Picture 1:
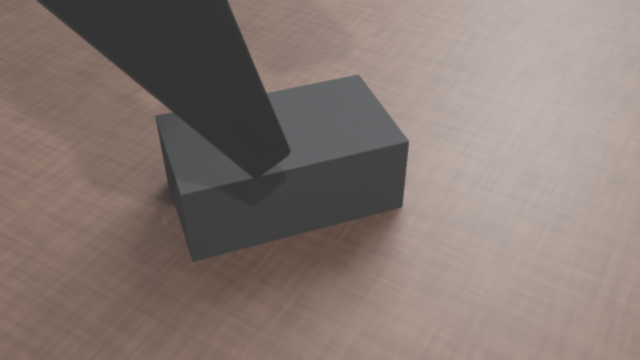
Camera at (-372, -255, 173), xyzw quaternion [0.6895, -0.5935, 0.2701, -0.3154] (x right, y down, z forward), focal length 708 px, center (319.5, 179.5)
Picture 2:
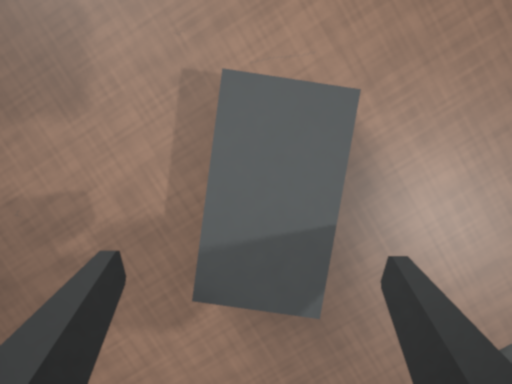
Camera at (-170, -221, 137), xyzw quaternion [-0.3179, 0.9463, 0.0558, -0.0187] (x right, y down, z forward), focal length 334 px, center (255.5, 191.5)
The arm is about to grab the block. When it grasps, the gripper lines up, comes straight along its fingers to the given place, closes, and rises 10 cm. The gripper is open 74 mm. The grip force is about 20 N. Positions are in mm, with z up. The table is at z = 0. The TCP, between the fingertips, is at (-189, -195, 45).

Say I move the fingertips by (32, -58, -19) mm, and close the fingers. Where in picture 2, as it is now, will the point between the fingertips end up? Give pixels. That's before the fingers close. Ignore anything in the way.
(285, 45)

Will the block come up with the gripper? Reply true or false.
false
